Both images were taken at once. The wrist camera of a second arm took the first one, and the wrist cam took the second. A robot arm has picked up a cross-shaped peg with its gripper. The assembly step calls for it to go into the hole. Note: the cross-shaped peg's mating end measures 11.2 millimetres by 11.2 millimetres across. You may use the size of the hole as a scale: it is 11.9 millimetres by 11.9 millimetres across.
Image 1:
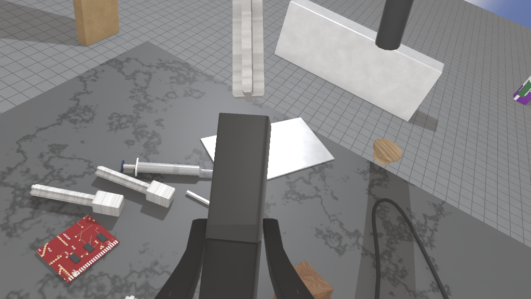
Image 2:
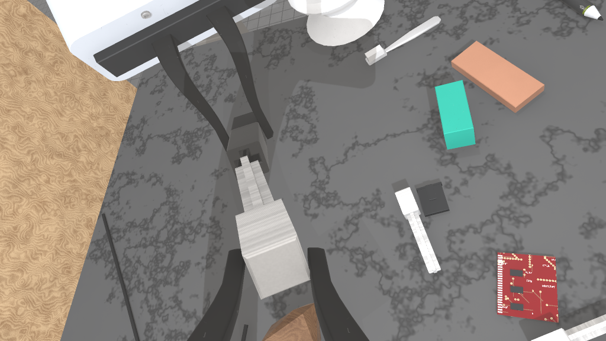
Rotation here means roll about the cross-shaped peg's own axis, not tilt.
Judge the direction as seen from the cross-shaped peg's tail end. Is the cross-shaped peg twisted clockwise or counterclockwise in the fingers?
Counterclockwise
